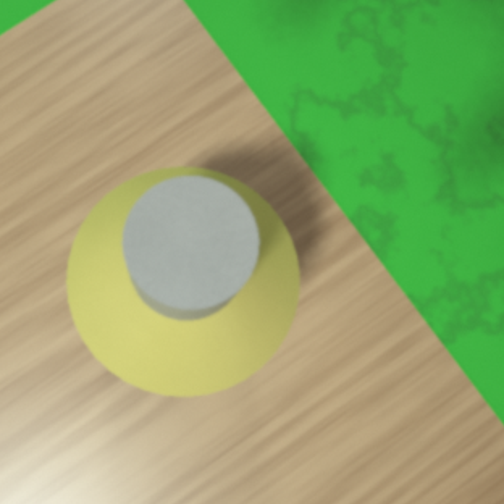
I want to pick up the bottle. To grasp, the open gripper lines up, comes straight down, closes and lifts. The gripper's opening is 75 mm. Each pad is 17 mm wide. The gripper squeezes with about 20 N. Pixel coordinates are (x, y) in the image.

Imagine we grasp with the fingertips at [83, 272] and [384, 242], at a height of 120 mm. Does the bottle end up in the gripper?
Yes
